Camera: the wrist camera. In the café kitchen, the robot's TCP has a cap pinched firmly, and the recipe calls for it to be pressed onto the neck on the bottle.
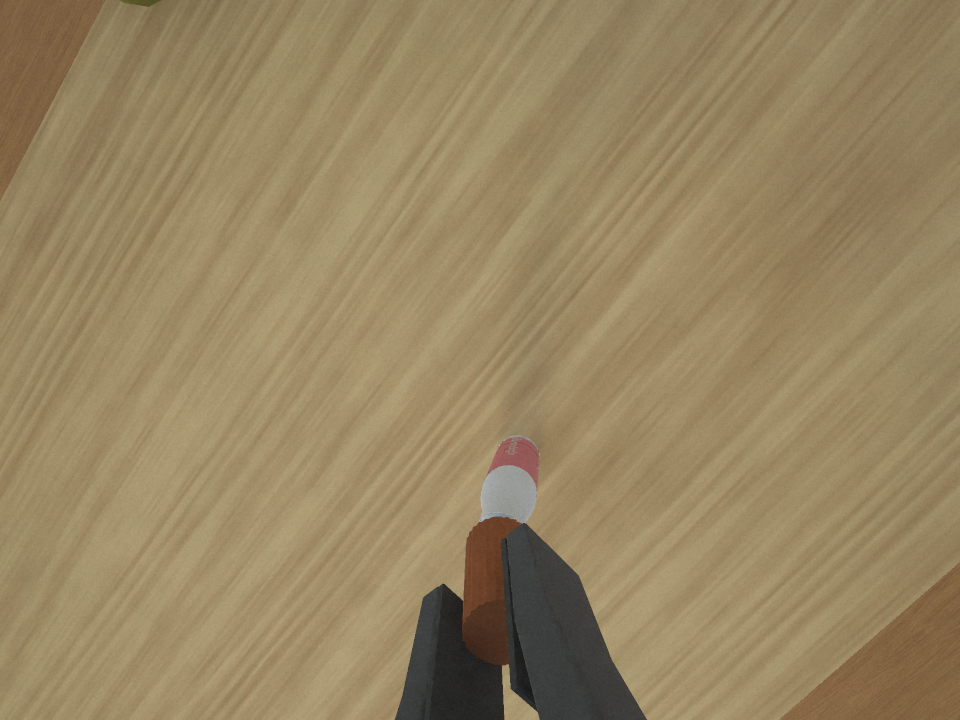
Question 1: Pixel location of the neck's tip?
[499, 534]
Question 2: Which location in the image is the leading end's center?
[499, 545]
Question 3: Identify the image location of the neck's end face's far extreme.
[494, 556]
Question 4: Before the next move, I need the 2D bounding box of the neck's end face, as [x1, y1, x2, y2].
[476, 512, 522, 557]
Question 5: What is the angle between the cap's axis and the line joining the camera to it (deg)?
39°
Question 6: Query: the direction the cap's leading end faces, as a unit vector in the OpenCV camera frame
[0.00, -0.28, 0.96]
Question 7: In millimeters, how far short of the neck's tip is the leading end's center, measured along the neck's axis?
9.5 mm
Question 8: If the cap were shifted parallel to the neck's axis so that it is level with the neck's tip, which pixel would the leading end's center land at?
[502, 530]
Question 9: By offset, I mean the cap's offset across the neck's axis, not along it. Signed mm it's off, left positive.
-0.7 mm
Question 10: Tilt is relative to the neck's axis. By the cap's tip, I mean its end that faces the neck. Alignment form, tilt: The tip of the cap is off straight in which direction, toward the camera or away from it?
The tip is off straight by 9° toward the camera.
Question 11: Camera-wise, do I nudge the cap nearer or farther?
farther
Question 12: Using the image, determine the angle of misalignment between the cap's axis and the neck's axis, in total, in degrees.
14°
